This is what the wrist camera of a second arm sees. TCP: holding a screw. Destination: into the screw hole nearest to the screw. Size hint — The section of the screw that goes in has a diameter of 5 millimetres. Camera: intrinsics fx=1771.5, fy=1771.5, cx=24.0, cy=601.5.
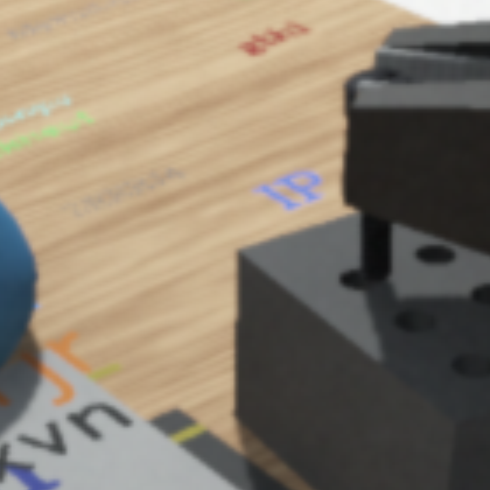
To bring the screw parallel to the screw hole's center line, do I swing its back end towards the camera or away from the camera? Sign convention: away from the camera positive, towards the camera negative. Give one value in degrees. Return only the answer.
-1
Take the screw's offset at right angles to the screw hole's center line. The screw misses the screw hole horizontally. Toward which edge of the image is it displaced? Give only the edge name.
right
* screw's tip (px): x=375, y=274
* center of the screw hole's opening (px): x=359, y=279
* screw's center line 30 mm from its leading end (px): x=377, y=86
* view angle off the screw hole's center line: 60°
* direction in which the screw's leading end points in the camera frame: [0.12, 0.77, 0.63]
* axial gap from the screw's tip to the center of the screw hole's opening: 1.2 mm
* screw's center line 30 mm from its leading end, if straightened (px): x=390, y=87
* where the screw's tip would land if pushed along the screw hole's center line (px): x=375, y=281
